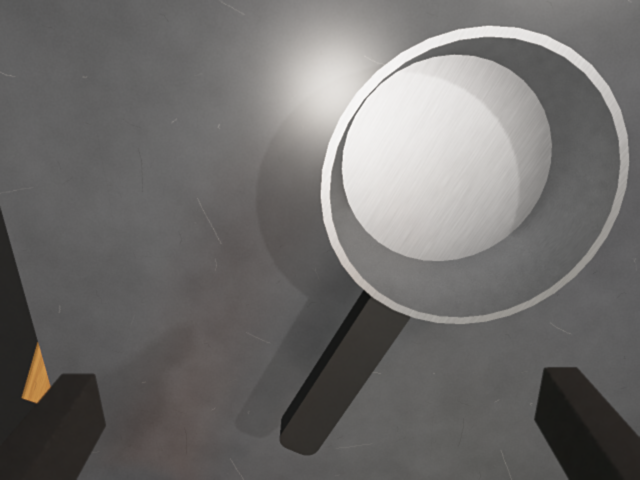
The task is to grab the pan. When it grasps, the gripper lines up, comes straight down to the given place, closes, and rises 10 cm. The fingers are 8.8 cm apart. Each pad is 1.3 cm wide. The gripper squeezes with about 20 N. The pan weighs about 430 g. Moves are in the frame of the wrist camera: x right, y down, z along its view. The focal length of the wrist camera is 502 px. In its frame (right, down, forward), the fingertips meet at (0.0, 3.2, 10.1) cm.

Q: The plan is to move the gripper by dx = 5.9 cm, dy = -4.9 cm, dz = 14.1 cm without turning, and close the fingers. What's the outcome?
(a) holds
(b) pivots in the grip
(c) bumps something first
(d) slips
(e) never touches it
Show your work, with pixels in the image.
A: Open fingertips: (352, 205) and (534, 202)
Their height above the table: 1.9 cm
Way in: a finger hits the pan at (340, 237).
Answer: c

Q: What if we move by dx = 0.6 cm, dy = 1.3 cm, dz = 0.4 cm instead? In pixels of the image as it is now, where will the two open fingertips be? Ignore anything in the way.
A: (140, 455) and (560, 449)
